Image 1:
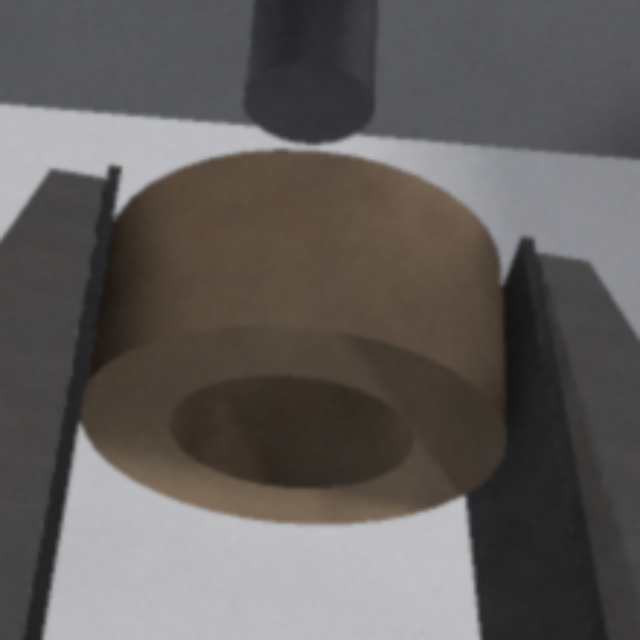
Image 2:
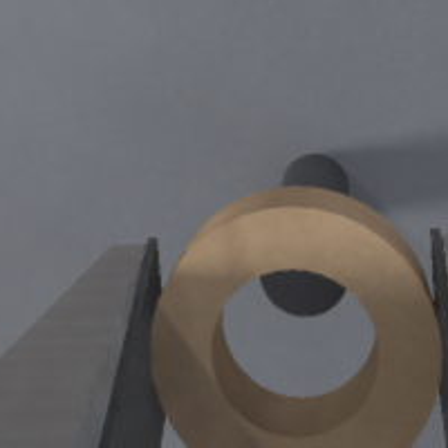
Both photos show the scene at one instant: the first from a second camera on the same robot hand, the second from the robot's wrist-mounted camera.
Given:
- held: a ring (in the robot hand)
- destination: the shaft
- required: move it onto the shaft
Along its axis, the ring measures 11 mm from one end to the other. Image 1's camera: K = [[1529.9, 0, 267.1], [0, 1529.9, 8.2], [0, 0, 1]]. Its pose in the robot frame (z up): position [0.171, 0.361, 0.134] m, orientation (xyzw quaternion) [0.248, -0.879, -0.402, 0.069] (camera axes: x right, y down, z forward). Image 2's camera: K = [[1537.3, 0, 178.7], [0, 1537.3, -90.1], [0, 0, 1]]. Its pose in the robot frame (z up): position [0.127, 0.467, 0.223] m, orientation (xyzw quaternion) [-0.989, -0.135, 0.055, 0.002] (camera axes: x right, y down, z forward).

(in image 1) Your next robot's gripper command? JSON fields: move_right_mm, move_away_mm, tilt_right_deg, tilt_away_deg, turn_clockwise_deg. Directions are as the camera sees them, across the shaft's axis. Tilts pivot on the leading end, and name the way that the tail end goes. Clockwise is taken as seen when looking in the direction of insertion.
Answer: {"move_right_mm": -0.4, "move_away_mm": 1.4, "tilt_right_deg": 0, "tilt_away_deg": 0, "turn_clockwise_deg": 0}
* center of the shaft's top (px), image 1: [308, 105]
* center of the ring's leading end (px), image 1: [303, 263]
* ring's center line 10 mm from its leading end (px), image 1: [292, 411]
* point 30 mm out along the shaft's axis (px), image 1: [276, 527]
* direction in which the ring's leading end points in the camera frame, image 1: [0.08, -0.74, 0.66]
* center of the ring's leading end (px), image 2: [299, 319]
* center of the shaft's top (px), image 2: [304, 271]
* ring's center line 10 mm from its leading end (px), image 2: [295, 348]
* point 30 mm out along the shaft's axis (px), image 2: [294, 352]
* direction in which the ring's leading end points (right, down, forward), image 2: [0.11, 0.02, 0.99]
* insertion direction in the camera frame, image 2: [0.11, 0.02, 0.99]
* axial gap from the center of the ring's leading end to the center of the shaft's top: 13.6 mm
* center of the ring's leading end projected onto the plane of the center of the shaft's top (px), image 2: [303, 286]
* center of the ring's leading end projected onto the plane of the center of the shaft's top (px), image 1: [315, 92]
